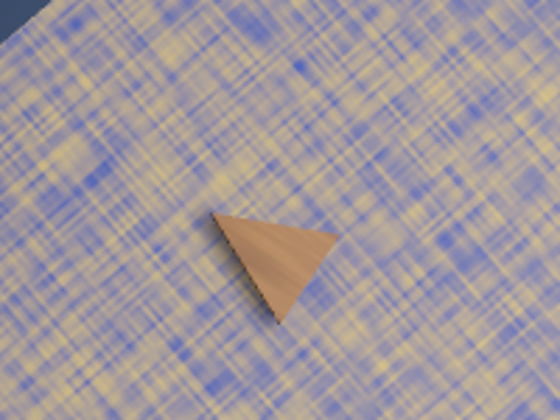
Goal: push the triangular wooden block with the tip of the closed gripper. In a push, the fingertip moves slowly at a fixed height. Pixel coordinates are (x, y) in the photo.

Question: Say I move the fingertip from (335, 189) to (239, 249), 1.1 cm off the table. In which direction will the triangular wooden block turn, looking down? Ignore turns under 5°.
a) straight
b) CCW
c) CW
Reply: b

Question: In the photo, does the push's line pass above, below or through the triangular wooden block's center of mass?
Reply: Above it

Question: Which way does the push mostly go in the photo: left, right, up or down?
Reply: left
